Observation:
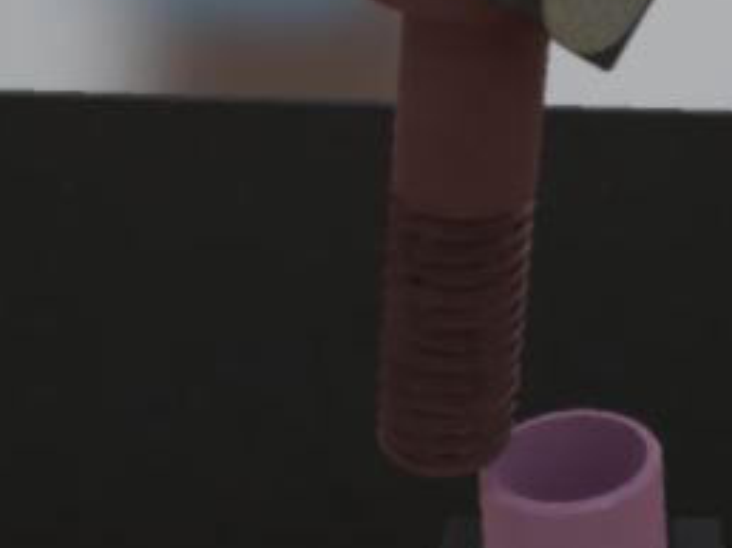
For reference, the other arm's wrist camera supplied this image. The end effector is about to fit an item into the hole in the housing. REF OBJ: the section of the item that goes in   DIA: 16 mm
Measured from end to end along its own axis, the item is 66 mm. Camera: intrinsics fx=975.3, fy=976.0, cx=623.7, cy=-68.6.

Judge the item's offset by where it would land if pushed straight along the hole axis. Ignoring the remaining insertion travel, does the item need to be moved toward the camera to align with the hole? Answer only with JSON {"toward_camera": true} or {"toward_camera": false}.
{"toward_camera": true}
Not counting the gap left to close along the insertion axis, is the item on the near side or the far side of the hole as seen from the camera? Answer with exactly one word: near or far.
far
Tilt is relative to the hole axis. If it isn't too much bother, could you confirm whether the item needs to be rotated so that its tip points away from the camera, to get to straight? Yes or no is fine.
No
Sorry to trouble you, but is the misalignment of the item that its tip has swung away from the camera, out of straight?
Yes
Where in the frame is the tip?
(445, 429)
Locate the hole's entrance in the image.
(570, 455)
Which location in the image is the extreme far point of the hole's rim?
(563, 416)
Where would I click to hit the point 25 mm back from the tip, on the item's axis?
(460, 235)
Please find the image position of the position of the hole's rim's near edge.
(578, 501)
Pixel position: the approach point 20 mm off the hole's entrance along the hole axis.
(560, 279)
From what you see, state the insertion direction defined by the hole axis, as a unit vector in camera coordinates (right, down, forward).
[0.06, 1.00, 0.02]
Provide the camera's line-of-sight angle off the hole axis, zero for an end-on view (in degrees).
61°
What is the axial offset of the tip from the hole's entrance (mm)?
2.0 mm
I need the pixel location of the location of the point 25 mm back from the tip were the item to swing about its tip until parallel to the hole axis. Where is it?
(432, 215)
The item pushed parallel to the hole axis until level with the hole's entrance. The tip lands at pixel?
(446, 446)
